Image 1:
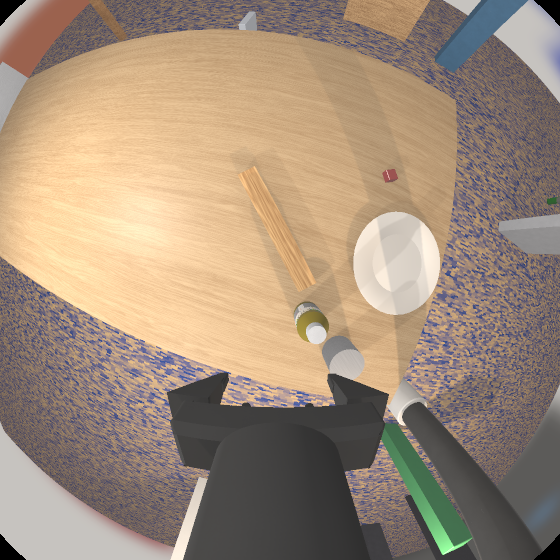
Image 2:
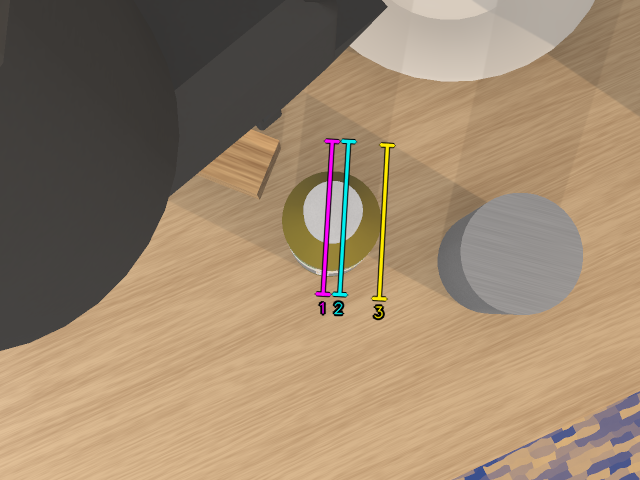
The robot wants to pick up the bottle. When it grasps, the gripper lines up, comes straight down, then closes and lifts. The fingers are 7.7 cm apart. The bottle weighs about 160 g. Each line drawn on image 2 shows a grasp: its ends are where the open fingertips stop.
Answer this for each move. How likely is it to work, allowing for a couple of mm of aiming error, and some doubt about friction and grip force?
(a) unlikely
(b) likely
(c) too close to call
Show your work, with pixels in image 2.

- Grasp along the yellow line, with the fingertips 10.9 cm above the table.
Open fingertips: [379, 298] and [387, 145]
Way in: clear.
Between the pads: nothing. They close 0.9 cm to the side of it.
Answer: a
